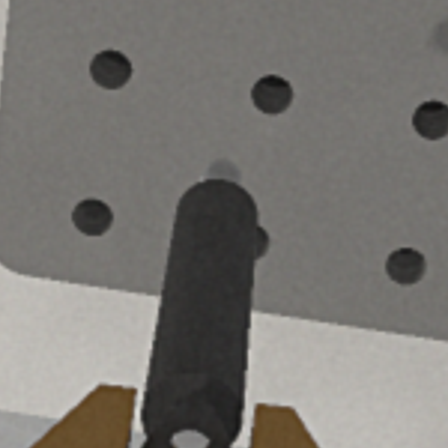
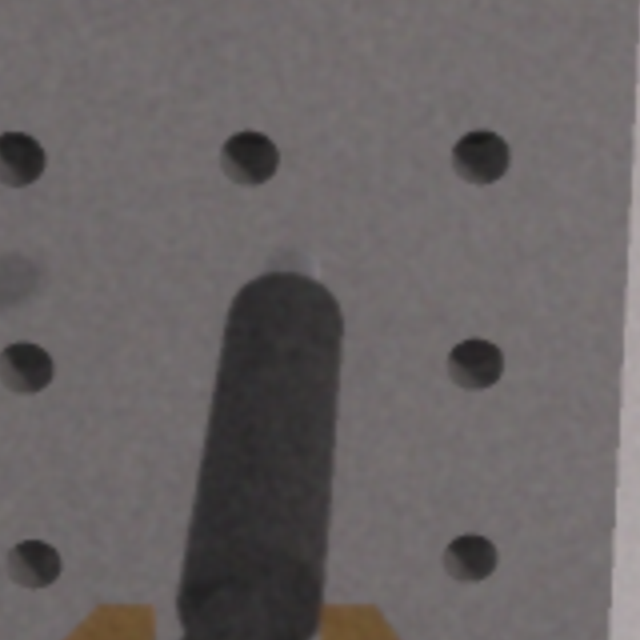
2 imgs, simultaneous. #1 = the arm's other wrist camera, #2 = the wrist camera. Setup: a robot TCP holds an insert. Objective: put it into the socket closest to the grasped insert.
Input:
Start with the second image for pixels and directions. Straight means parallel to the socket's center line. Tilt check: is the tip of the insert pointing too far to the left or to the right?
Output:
right
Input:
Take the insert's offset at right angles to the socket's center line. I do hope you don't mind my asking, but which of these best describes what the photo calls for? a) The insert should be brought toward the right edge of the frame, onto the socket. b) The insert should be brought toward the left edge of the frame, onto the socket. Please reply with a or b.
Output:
b
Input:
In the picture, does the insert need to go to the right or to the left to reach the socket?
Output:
It needs to go to the left.
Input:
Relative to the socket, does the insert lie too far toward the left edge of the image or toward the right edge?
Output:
It lies too far toward the right edge.
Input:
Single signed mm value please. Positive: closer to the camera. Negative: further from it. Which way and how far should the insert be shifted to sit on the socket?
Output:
-0.9
